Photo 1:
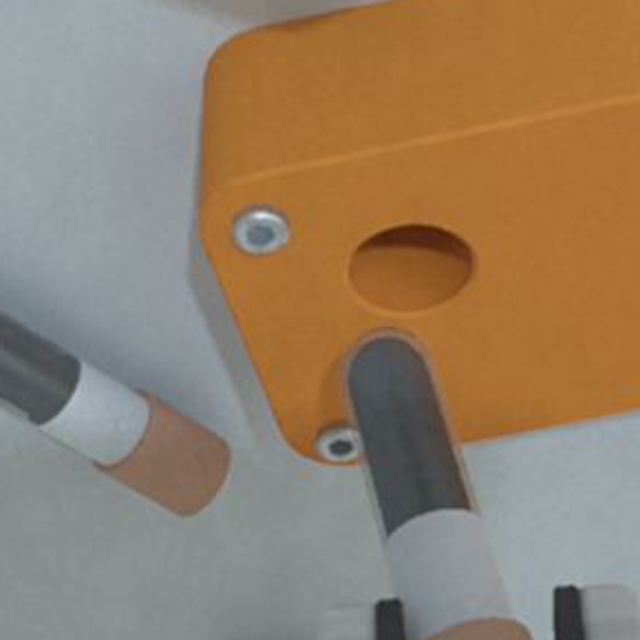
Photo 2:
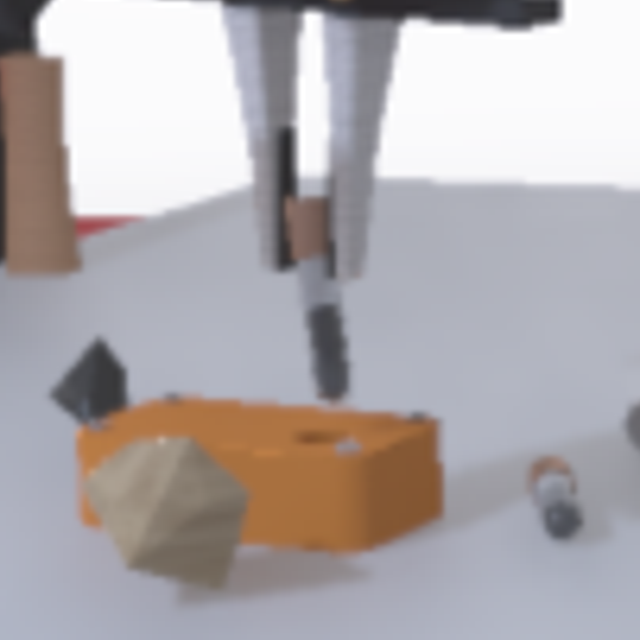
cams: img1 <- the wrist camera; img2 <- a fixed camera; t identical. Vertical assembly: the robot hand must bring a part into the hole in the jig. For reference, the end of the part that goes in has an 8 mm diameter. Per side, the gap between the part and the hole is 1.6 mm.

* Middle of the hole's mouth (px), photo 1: (411, 272)
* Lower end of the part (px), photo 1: (377, 339)
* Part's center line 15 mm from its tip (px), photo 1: (418, 483)
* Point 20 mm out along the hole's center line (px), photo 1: (430, 457)
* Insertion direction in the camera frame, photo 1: [-0.10, -0.62, 0.77]
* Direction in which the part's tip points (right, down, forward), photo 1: [-0.25, -0.63, 0.74]
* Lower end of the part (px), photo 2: (336, 404)
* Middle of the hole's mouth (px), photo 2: (323, 437)
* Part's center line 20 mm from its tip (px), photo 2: (322, 306)
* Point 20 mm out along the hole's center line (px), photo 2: (320, 340)
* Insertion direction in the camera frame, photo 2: [0.04, 0.94, 0.32]
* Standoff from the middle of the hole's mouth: 7.2 mm
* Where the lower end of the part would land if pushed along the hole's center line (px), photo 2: (337, 438)
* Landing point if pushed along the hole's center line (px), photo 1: (372, 276)

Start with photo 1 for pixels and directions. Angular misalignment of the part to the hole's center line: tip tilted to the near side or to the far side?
Near side

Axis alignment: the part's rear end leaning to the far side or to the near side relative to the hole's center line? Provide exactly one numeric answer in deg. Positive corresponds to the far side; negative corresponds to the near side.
1.7

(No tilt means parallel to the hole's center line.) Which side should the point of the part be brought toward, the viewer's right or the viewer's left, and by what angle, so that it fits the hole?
The viewer's right, 9.0°

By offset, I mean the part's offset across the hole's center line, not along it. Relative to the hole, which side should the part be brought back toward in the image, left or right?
Right

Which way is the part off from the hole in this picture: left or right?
left

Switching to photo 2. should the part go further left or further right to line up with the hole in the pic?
further left

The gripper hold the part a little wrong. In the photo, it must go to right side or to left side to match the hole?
Left side

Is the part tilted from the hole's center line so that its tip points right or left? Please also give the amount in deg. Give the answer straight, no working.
6.1° right

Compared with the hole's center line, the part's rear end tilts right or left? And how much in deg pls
6.1° left
